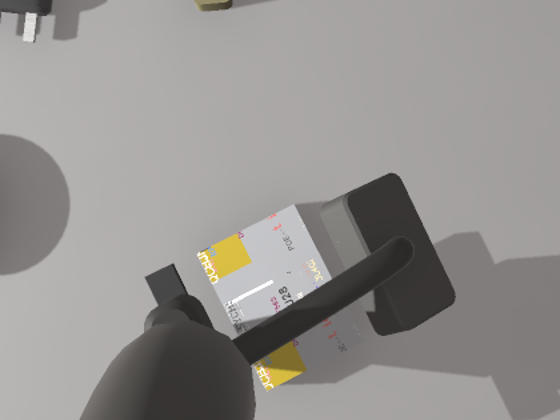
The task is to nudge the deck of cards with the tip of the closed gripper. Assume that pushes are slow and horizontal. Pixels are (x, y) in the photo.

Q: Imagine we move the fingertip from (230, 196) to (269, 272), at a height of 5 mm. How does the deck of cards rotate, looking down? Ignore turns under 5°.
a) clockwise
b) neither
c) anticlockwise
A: b
